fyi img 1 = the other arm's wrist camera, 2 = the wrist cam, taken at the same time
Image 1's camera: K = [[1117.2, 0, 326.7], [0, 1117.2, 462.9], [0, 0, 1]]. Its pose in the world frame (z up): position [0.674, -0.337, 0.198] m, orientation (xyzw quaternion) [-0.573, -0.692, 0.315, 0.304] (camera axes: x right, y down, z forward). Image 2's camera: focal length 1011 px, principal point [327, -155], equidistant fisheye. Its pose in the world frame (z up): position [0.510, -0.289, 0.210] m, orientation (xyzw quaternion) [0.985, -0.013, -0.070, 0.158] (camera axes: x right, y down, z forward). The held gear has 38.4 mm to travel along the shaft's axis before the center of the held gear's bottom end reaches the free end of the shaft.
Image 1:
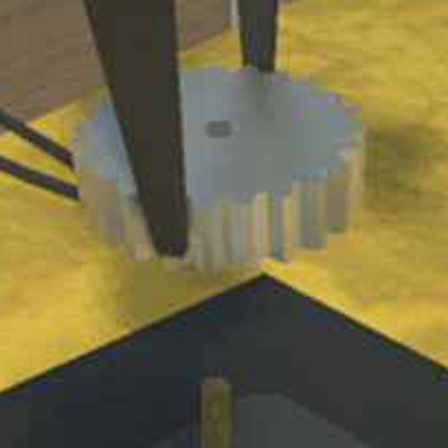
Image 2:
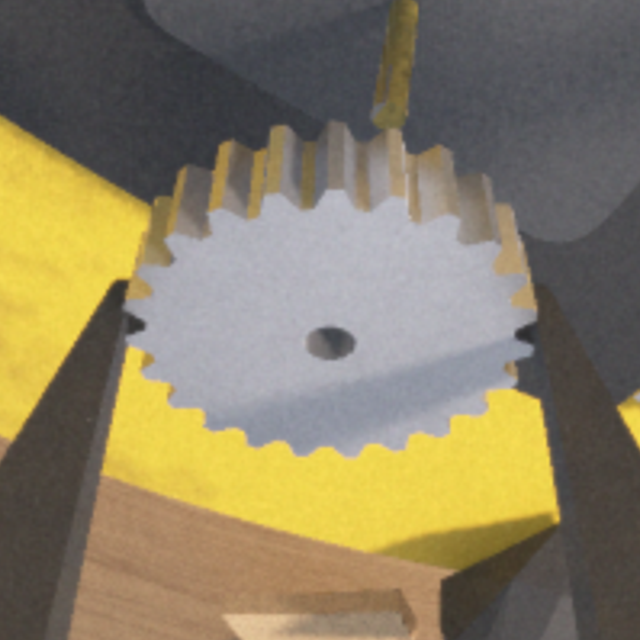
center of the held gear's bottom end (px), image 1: [223, 193]
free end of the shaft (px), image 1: [215, 385]
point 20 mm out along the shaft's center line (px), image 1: [215, 295]
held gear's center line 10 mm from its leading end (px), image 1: [219, 142]
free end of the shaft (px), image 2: [388, 116]
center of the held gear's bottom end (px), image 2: [331, 273]
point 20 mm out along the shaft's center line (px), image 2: [377, 192]
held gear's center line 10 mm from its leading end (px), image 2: [330, 329]
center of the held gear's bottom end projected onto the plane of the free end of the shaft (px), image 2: [362, 113]
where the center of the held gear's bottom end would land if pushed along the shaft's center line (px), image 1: [222, 374]

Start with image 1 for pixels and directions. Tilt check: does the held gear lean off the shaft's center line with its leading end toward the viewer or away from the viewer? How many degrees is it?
away, 6 degrees

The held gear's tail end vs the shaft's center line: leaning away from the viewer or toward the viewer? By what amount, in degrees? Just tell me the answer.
toward, 6 degrees

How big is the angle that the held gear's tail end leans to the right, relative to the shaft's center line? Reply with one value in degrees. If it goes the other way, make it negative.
-4

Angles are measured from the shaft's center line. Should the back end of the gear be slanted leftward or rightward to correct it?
It should be slanted rightward.

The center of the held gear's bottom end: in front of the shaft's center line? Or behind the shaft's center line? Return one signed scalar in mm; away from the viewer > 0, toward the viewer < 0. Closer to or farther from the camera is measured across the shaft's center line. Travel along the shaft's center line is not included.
3.9

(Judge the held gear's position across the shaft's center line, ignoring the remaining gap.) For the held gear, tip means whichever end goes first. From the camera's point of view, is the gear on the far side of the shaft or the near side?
The far side
